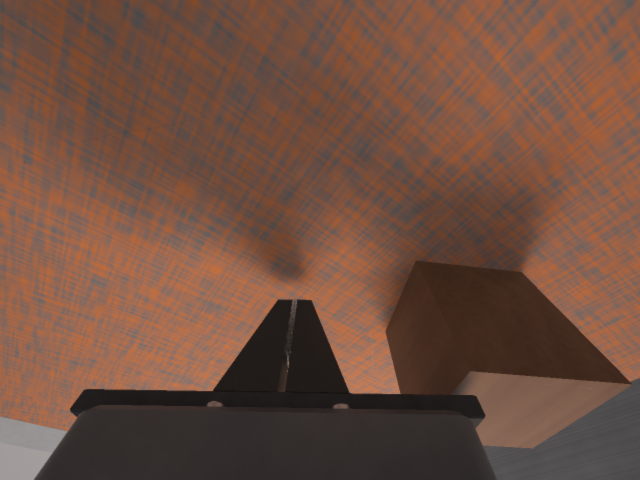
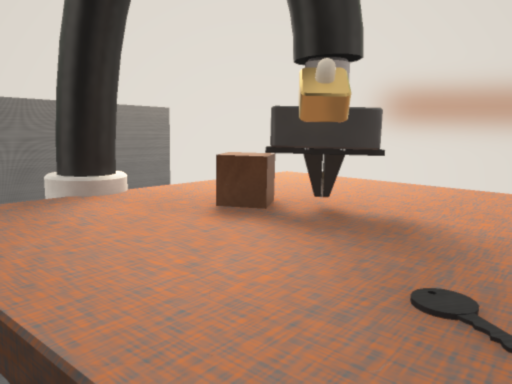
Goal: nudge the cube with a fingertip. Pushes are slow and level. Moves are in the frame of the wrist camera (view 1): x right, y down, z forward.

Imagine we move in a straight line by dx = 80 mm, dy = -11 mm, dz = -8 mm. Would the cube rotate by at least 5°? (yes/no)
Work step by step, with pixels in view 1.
The push goes from (295, 306) to (481, 284).
In view 1, it goes mostly right.
The center of mass is at (471, 349). Projected to the push's height, it's at (456, 321).
The push's line passes above the center of mass.
Pushing right, above the center of mass, turns it clockwise.
Answer: yes
